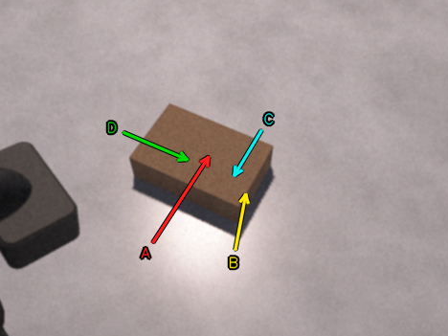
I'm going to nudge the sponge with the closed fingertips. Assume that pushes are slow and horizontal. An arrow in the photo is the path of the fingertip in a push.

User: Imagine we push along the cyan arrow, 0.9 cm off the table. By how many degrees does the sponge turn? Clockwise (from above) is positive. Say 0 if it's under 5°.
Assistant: 31
